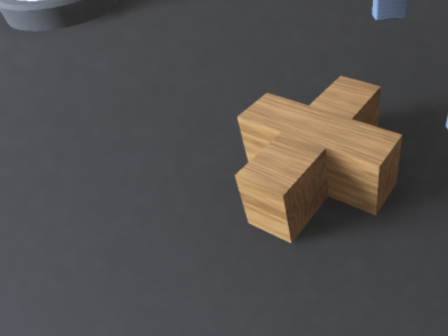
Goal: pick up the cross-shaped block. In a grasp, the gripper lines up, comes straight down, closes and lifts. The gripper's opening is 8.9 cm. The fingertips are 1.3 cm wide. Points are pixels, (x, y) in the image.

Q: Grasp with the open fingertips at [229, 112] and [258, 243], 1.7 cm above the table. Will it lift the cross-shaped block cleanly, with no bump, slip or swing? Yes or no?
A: No
